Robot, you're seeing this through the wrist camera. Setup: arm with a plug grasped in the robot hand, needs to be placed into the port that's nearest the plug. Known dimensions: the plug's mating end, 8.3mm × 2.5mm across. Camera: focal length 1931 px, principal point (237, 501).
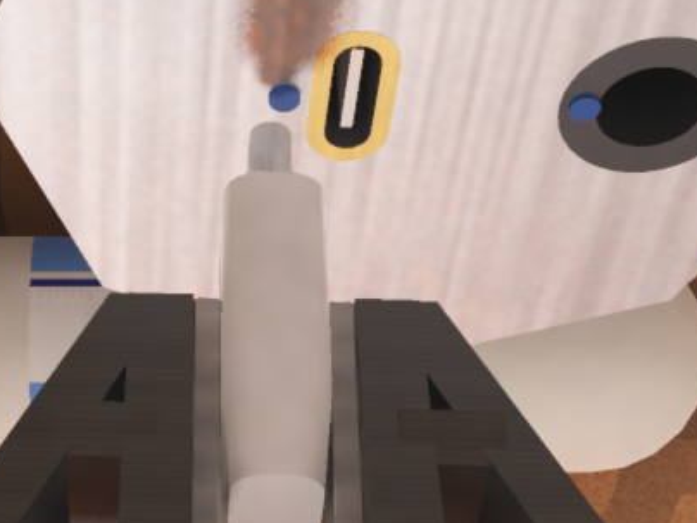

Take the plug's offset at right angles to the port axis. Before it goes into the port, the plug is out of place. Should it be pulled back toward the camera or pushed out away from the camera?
Pushed out
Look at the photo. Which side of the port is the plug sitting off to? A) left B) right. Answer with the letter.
A
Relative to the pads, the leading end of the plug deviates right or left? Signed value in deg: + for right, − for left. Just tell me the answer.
0
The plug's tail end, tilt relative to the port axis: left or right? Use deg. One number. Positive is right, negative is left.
-1
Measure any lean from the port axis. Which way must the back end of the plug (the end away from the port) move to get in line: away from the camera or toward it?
Away from the camera
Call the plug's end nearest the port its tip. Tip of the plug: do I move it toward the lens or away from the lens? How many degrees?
Toward the lens, 2°
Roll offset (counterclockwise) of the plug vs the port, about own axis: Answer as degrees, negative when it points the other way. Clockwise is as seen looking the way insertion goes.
1
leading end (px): (267, 168)
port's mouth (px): (352, 98)
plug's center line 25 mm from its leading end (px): (271, 506)
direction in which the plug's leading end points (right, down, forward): [0.00, -0.82, 0.58]
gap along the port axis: 6.5 mm
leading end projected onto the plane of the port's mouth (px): (264, 92)
